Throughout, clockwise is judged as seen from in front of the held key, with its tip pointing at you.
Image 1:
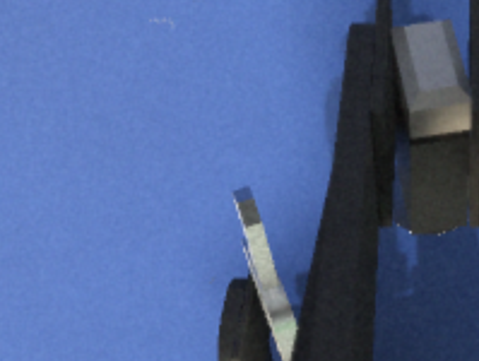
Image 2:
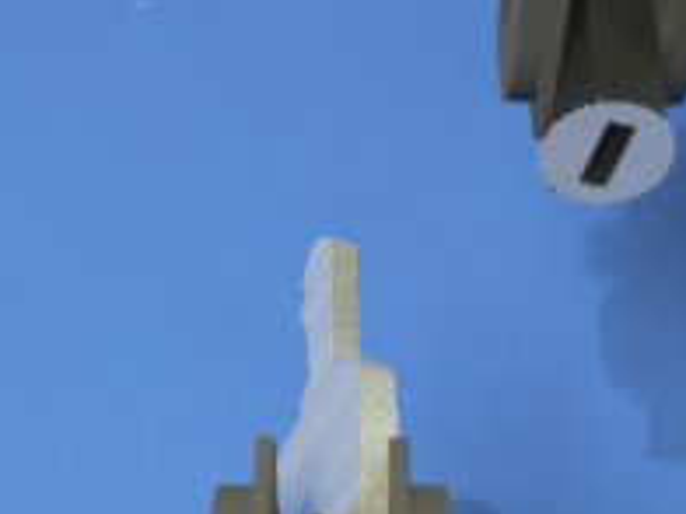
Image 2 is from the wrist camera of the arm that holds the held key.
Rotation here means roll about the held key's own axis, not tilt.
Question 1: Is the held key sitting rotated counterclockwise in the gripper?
yes
